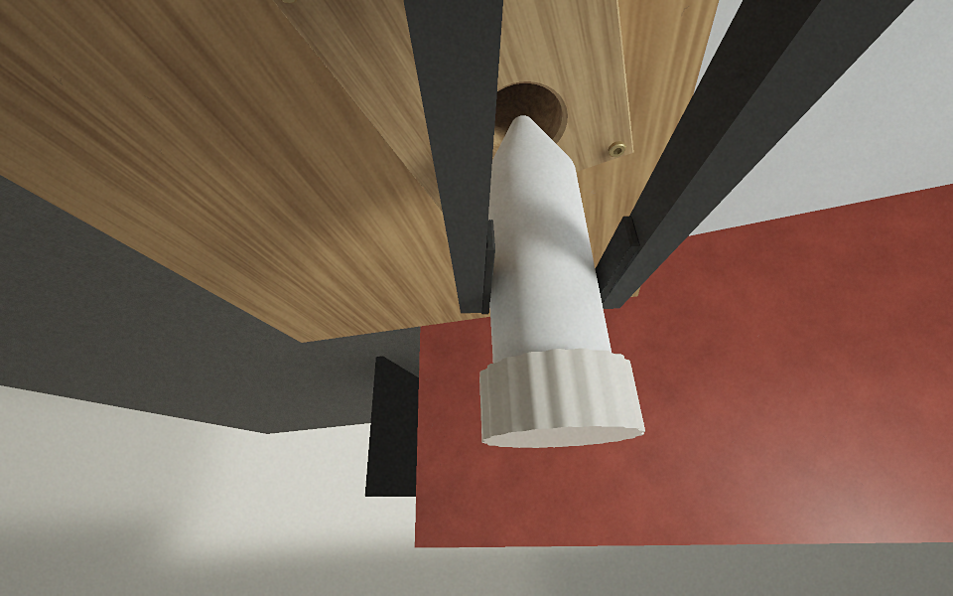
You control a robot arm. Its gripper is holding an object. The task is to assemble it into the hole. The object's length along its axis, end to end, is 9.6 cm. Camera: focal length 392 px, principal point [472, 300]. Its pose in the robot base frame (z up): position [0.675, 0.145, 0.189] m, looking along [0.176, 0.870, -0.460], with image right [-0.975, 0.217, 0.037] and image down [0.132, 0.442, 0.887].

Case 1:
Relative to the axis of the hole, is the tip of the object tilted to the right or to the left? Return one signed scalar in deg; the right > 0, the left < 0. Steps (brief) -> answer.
Tip at [521, 124]
50 mm back along its center line: [538, 256]
If it were straight, that would be at [539, 254]
The difference has a component of 1.9 px to the left
At about 3.86 px/mm, that's 1.9 / 3.86 = 0.5 mm
Its rear end leans asin(0.5 / 50) = 1° that way, so its tip points to the right
Final answer: 1

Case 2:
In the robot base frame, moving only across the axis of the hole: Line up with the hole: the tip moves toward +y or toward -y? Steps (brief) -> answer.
Move to the right ≈ -0.7 mm, along [-1.00, -0.01, 0.00]
Move away from the viewer ≈ 2.4 mm, along [-0.01, 1.00, 0.00]
y: -0.7 × -0.01 + 2.4 × 1.0 = 2.4 mm
Final answer: +y

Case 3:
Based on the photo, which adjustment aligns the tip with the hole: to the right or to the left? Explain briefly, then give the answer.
Tip at [521, 124], hole at [519, 126]
Gap along the axis ≈ 2.3 mm
Pushed straight in, it lands at [521, 119]
Its miss has a component of 2.1 px to the right
Scale that way ≈ 3.12 px/mm
Offset = 2.1 / 3.12 = 0.7 mm
Final answer: Left

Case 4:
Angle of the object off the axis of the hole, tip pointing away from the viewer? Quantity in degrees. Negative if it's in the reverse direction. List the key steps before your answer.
If it were straight, the object would be seen about 39° from end-on
It's seen about 40° from end-on
Its rear end leans 40 - 39 = 1° away from the viewer, so its tip points toward the viewer
Final answer: -1

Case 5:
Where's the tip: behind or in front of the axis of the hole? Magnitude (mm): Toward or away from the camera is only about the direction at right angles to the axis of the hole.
In front, 2.4 mm

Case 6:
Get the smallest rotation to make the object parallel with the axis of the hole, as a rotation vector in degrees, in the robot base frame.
[1, -1, 0]

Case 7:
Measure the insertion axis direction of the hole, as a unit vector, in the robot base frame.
[0.00, 0.00, -1.00]
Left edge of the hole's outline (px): [478, 135]
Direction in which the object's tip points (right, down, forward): [-0.03, -0.89, 0.45]
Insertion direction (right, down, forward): [-0.04, -0.89, 0.46]
